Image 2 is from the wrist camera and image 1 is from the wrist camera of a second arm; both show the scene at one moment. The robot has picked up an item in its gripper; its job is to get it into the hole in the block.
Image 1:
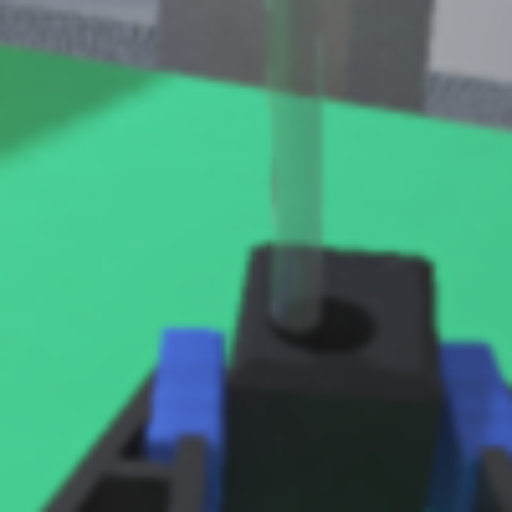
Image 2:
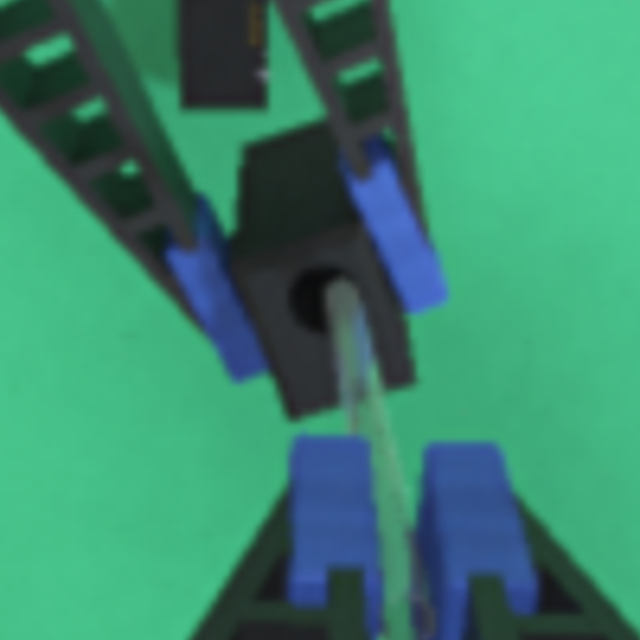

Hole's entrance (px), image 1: (324, 324)
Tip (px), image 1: (297, 317)
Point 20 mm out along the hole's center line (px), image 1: (338, 159)
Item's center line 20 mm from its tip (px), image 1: (296, 165)
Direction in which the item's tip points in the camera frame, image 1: [0.05, 0.88, 0.47]
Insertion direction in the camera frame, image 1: [-0.04, 0.94, 0.34]
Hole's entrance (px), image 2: (324, 300)
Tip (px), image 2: (341, 295)
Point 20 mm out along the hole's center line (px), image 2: (326, 347)
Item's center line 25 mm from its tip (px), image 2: (348, 329)
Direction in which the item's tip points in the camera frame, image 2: [0.05, -0.06, 1.00]
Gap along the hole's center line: 0.7 mm
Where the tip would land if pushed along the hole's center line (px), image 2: (341, 293)
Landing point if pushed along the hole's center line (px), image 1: (297, 322)
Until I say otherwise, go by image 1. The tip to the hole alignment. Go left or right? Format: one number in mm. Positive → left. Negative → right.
-2.9
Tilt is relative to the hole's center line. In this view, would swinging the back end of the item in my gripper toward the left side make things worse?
Yes
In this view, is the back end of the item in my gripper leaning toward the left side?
Yes
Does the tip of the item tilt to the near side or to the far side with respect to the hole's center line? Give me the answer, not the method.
Far side
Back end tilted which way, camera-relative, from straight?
Toward the camera.
